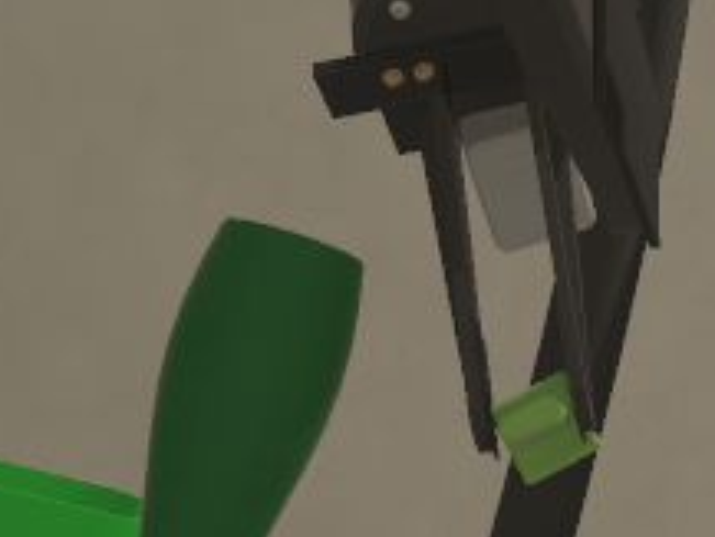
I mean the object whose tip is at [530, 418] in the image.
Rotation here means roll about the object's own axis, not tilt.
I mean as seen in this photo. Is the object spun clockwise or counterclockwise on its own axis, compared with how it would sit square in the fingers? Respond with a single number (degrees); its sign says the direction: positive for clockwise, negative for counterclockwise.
-16.6
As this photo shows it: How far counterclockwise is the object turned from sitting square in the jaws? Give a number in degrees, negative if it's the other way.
16.6
